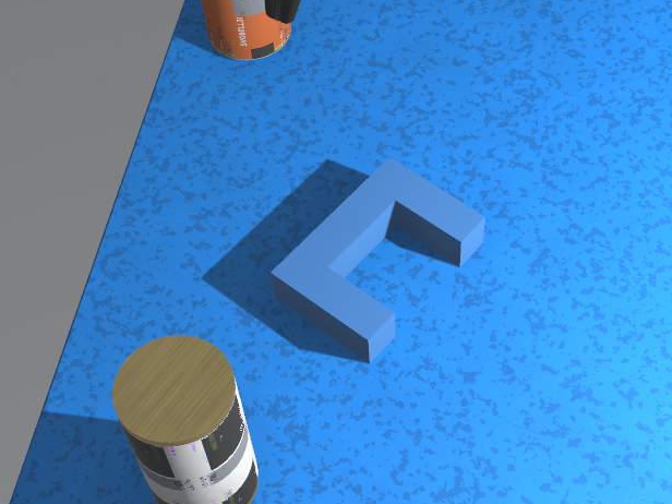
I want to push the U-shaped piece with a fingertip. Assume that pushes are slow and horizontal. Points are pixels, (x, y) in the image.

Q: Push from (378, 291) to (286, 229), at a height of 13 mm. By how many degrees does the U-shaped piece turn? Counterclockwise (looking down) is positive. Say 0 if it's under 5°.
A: -32
